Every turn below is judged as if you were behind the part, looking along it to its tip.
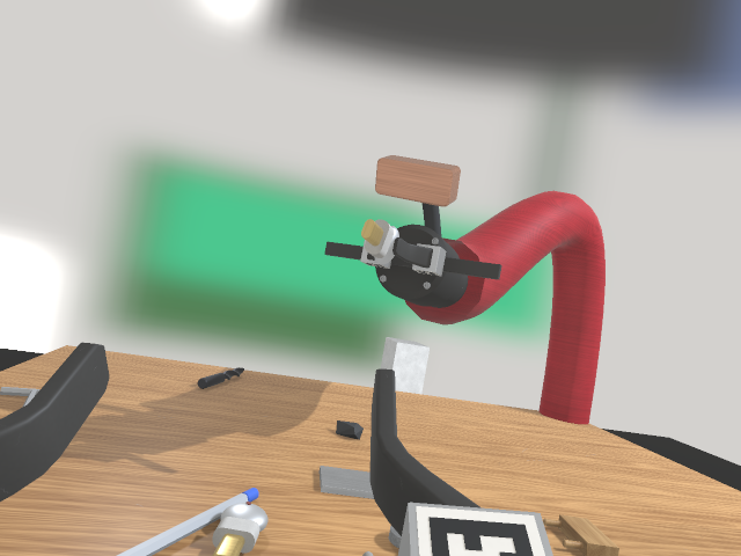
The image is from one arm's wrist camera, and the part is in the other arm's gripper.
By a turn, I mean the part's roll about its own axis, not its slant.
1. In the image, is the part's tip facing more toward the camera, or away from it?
Toward
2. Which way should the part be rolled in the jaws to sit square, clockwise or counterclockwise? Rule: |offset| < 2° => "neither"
Clockwise
